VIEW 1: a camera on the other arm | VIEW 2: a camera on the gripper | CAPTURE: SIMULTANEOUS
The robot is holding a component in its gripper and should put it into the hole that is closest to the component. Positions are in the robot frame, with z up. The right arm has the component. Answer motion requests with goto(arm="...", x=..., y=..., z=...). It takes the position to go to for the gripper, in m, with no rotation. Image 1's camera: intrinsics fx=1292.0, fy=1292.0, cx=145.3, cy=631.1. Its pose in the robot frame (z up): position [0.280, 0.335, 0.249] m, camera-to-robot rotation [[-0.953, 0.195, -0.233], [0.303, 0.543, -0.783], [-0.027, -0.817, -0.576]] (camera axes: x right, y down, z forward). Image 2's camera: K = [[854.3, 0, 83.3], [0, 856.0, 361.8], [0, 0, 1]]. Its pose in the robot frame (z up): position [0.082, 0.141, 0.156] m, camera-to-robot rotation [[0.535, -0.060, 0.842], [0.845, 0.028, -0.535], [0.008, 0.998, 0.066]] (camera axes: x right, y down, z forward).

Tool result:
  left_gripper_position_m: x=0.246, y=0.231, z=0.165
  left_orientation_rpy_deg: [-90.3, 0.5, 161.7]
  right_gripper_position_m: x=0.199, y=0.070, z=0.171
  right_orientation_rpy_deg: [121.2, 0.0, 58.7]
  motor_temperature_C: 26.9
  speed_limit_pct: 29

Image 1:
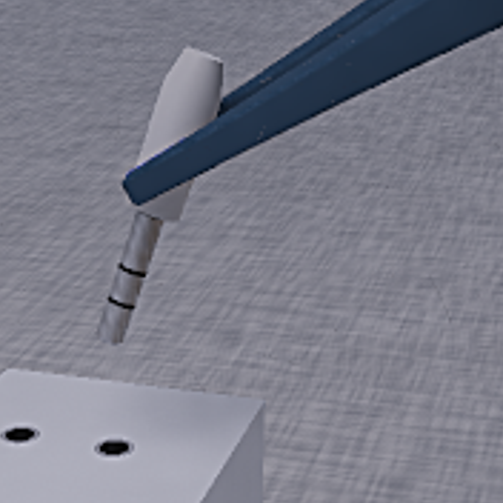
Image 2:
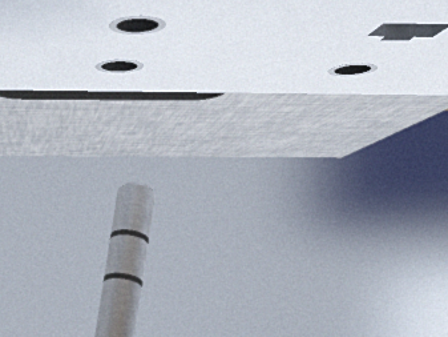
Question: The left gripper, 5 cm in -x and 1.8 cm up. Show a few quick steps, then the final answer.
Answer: Now at x=0.246, y=0.231, z=0.165
Move by x=-0.050, y=0.000, z=0.018
x: 0.246 - 0.050 = 0.196
y: 0.231 + 0.000 = 0.231
z: 0.165 + 0.018 = 0.183
Final answer: goto(arm="left", x=0.196, y=0.231, z=0.183)
